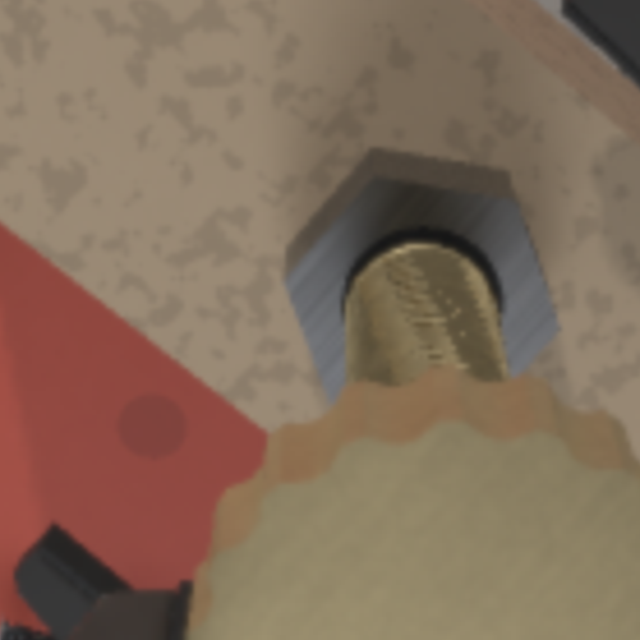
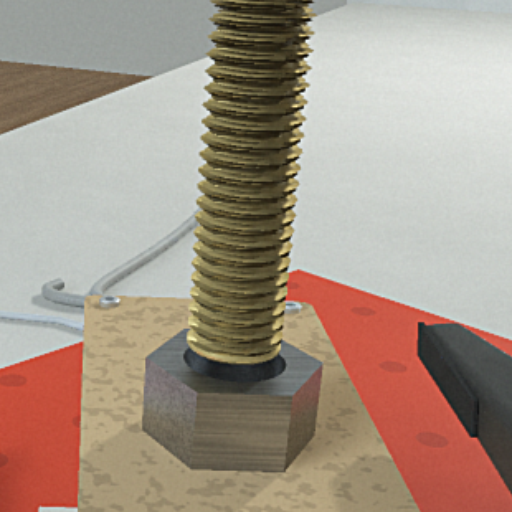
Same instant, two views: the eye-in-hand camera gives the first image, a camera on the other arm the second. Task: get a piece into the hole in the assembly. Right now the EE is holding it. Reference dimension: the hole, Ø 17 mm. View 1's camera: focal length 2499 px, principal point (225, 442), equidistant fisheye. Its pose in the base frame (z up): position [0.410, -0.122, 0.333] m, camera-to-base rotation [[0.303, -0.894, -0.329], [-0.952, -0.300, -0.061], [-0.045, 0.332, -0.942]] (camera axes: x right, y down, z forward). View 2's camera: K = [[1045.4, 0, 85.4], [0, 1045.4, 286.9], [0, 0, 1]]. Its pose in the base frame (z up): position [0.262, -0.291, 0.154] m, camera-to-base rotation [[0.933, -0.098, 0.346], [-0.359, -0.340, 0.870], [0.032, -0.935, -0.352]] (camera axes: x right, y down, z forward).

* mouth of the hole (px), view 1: (422, 305)
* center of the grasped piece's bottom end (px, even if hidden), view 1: (421, 315)
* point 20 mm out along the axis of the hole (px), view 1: (428, 363)
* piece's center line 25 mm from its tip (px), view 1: (429, 391)
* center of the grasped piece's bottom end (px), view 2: (233, 345)
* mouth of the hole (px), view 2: (234, 359)
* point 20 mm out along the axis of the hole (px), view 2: (244, 245)
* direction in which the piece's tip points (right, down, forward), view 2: [-0.03, 0.94, 0.35]
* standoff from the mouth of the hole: 3 mm
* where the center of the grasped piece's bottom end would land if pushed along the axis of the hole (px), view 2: (232, 359)
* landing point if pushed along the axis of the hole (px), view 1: (420, 308)
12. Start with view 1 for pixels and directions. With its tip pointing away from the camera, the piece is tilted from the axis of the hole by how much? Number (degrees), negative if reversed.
0
